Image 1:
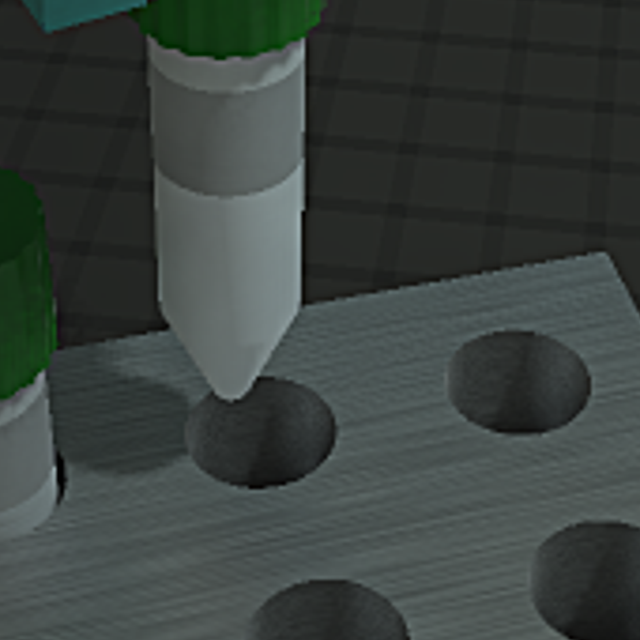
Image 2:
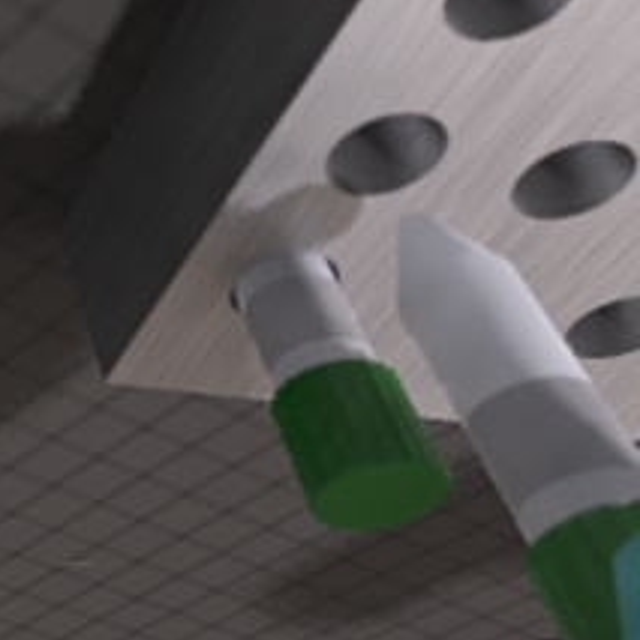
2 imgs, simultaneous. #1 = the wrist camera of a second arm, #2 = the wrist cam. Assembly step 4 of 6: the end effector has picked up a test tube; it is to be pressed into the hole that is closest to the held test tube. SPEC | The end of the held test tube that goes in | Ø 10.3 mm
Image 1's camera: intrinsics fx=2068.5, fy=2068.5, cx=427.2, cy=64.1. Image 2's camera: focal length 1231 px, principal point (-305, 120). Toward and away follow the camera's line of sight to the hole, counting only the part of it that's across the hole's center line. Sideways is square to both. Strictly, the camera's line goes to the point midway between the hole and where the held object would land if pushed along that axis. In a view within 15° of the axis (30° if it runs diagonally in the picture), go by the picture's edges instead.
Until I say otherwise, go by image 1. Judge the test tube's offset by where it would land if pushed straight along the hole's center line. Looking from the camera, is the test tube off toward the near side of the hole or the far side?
Near side
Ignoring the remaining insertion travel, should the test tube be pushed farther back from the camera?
Yes.
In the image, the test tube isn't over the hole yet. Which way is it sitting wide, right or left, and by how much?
Left, 2 mm
